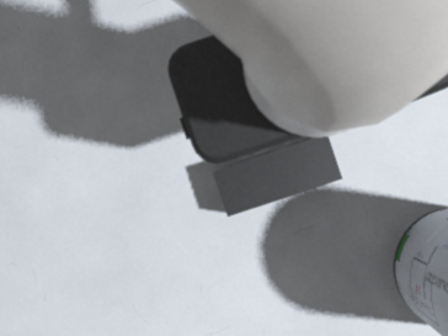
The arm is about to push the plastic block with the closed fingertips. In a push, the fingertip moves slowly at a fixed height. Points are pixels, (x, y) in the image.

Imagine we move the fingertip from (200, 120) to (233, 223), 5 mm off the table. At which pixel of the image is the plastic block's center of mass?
(276, 175)

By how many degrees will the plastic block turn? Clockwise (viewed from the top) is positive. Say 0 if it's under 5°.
-57
